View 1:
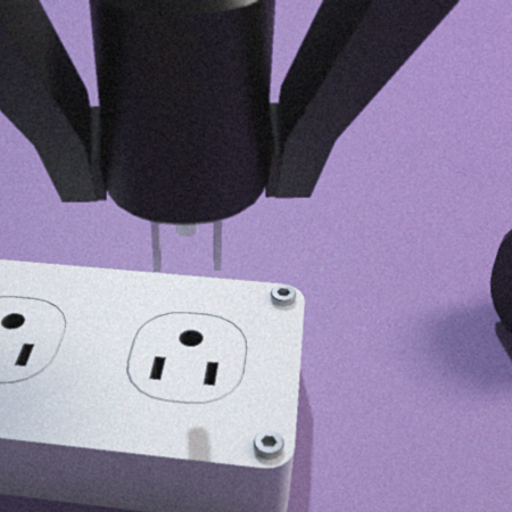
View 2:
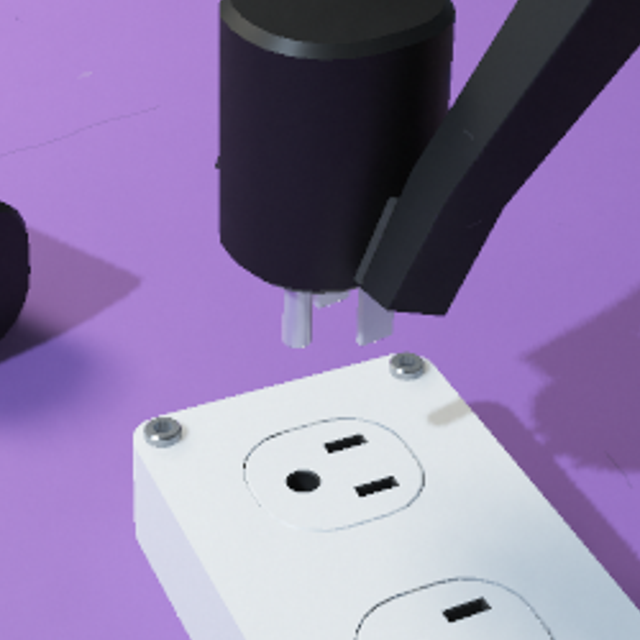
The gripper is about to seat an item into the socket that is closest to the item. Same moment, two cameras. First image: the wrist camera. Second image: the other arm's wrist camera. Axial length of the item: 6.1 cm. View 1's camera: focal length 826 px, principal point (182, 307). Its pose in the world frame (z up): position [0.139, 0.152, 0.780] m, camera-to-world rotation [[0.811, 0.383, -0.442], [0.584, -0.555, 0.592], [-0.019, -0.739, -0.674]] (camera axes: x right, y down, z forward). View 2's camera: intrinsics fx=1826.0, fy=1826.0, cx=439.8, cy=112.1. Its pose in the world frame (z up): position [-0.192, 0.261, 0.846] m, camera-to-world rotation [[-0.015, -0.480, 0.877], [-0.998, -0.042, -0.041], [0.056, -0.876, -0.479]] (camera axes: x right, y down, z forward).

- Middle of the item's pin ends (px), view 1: (186, 248)
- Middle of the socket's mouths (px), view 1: (187, 355)
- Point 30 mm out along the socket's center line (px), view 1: (185, 257)
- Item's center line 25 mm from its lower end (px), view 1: (185, 148)
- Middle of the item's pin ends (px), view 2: (327, 330)
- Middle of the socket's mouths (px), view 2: (334, 472)
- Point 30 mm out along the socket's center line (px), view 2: (339, 331)
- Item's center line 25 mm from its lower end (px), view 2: (331, 202)
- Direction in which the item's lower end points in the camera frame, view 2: [-0.06, 0.88, 0.48]
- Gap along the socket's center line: 31 mm
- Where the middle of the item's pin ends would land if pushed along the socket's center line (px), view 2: (322, 475)
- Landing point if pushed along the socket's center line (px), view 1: (188, 348)
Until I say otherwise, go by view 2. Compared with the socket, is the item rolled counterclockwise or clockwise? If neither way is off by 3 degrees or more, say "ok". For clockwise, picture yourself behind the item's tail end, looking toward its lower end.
Counterclockwise
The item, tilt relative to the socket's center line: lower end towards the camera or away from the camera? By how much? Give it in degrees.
0 degrees
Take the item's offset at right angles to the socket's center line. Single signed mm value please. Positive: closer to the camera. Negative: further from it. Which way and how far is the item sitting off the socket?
1
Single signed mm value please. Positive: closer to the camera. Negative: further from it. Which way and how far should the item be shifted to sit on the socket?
-1
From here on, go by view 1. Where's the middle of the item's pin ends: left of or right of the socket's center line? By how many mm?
0 mm
